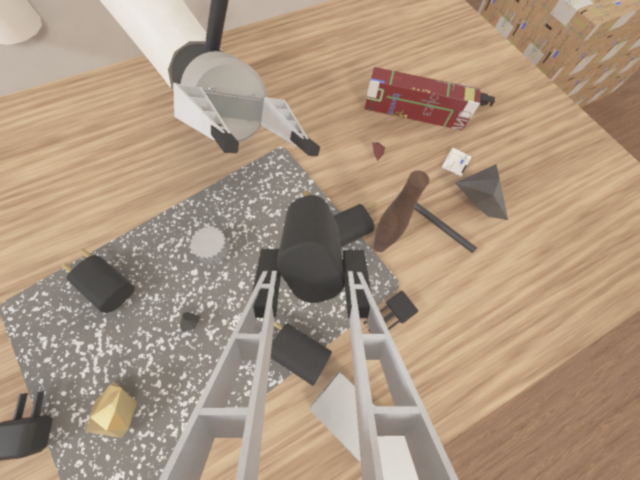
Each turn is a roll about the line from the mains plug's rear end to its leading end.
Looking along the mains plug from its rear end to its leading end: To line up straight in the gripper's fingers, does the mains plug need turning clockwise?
Yes

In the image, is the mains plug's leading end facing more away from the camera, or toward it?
Away

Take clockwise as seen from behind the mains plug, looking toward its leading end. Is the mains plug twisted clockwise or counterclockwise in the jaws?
Counterclockwise

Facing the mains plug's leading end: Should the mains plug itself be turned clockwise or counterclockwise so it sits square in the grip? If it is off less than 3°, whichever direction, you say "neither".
Counterclockwise
